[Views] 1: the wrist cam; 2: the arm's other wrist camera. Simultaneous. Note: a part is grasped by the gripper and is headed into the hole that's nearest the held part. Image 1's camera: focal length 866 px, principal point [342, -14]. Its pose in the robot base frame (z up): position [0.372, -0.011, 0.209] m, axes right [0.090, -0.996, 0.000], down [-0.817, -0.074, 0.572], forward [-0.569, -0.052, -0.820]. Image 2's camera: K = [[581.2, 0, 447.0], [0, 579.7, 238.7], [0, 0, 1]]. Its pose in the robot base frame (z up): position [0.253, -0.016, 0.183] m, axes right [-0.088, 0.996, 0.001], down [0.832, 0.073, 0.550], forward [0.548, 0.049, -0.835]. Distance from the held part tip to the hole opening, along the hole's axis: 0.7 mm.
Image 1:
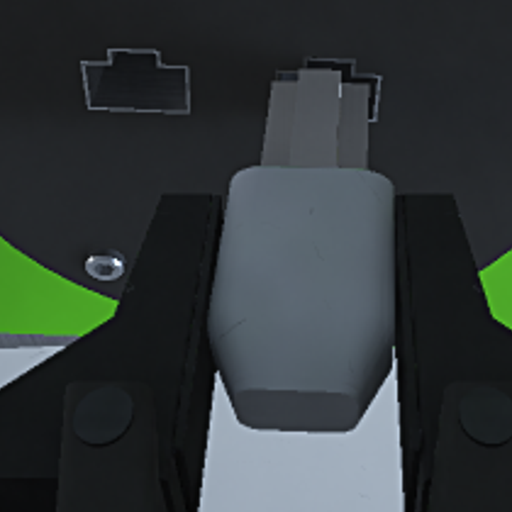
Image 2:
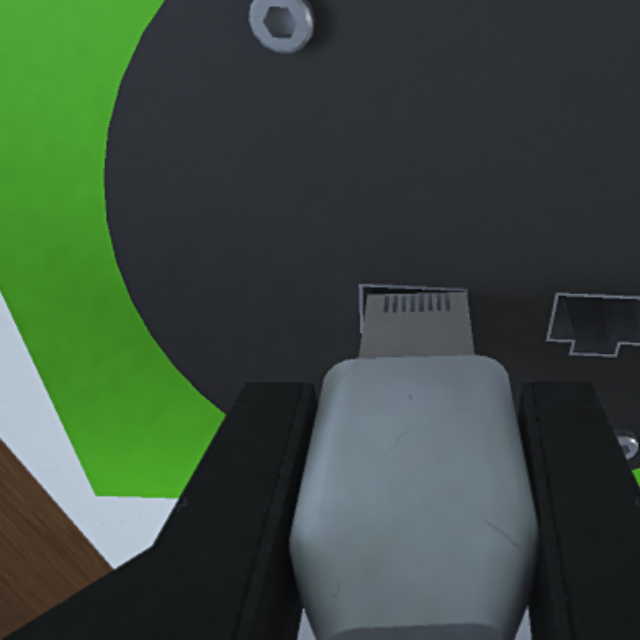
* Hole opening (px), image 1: [327, 96]
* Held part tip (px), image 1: [321, 99]
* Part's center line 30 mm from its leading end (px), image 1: [302, 331]
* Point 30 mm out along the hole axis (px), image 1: [322, 310]
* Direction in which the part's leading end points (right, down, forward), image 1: [0.04, -0.64, 0.76]
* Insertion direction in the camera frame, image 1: [0.00, -0.57, 0.82]
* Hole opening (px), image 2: [412, 311]
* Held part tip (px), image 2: [418, 315]
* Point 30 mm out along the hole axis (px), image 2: [393, 561]
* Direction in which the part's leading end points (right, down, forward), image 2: [-0.04, -0.47, 0.88]
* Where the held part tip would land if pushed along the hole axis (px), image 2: [418, 311]
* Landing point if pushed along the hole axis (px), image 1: [321, 96]
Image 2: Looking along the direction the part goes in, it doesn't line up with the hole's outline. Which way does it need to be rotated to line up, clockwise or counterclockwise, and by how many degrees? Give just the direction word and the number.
clockwise 3
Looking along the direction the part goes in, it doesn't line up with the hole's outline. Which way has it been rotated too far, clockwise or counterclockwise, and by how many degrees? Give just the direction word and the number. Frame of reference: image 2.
counterclockwise 3
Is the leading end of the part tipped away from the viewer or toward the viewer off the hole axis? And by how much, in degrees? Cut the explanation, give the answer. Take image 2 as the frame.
Away, 5°
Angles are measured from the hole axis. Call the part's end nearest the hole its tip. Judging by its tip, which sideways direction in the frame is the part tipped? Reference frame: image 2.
Left
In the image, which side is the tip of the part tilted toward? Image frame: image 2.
Left
